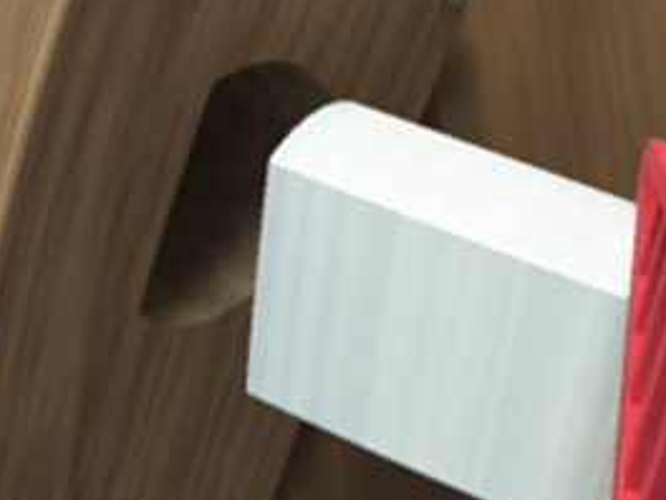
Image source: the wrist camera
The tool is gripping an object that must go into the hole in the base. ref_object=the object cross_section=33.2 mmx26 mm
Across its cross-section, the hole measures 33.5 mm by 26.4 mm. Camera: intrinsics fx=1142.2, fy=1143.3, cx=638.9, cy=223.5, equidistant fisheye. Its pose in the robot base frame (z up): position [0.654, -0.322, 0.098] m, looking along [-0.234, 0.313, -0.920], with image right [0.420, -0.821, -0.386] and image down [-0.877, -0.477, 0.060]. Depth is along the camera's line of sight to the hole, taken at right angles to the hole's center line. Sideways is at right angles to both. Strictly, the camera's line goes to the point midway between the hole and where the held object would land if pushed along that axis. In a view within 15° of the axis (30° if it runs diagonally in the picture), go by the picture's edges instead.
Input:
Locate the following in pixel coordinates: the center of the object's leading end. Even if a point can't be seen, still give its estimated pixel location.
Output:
(305, 250)
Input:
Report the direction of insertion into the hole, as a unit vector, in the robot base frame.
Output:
[0.00, 1.00, 0.00]
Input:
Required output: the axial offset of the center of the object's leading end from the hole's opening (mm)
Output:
11.9 mm
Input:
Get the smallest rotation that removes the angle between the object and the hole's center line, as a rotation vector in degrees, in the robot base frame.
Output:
[-10, 0, -8]
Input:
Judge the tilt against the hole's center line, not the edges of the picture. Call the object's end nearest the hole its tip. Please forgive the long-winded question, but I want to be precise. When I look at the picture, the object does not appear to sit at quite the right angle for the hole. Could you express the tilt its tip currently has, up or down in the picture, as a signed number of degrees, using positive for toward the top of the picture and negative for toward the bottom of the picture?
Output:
-11°
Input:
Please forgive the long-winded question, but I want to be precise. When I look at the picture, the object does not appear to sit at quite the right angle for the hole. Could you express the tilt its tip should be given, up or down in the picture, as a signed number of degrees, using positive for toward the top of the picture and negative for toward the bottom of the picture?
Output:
+11°
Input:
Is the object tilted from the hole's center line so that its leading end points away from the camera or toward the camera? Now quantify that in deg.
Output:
toward, 6°
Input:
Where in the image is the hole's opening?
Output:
(232, 197)
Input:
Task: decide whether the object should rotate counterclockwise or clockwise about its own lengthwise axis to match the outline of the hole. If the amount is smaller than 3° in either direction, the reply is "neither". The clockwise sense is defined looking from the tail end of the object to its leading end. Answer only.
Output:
clockwise
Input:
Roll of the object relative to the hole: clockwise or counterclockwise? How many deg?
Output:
counterclockwise, 13°
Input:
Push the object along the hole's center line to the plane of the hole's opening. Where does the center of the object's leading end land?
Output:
(233, 198)
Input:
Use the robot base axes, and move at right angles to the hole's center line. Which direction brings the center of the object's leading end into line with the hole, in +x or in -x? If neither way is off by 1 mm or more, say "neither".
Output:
neither
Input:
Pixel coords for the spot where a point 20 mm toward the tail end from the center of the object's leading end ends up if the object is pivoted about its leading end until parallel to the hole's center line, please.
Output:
(445, 347)
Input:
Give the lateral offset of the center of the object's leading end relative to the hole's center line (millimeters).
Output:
0.1 mm
